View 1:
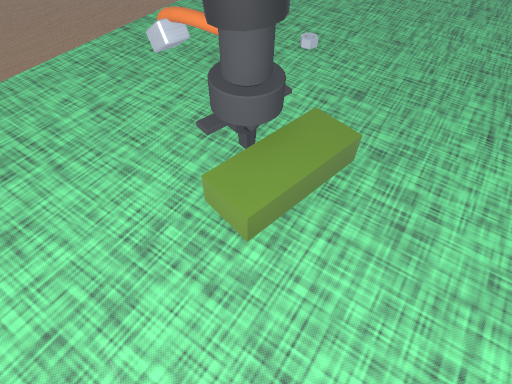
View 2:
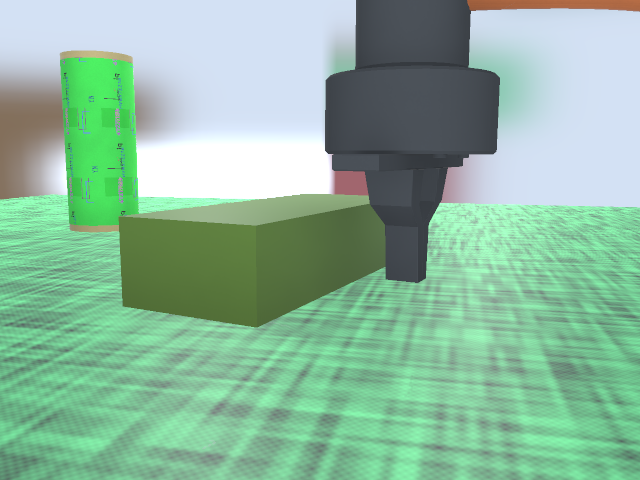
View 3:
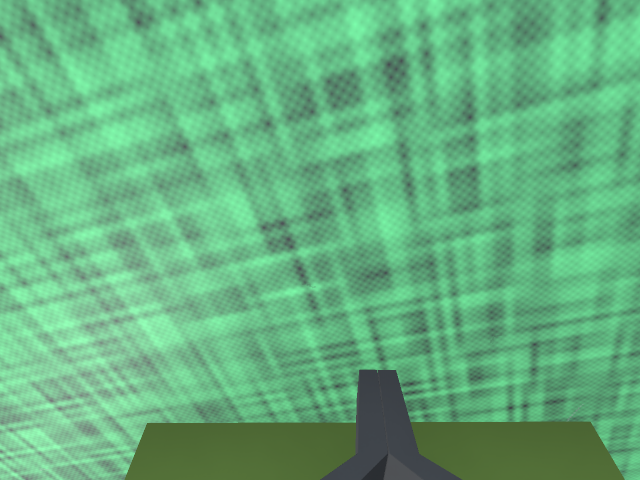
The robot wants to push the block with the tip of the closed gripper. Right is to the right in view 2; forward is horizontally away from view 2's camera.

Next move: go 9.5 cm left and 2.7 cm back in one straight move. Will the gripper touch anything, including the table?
Yes.
